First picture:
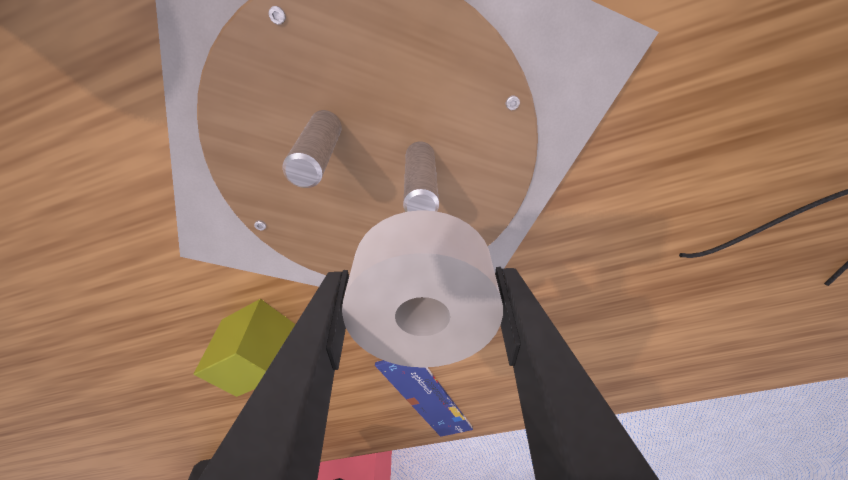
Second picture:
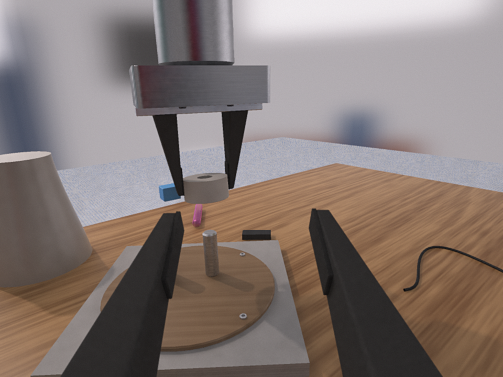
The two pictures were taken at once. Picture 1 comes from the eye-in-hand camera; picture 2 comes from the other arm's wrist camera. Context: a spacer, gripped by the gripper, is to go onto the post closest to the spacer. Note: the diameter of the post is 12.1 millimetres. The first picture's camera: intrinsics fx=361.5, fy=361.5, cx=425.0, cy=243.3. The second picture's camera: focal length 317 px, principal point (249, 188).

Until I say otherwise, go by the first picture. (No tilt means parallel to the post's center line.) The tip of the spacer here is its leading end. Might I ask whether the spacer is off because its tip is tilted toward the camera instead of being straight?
No
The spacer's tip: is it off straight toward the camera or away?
Away, by 4°.
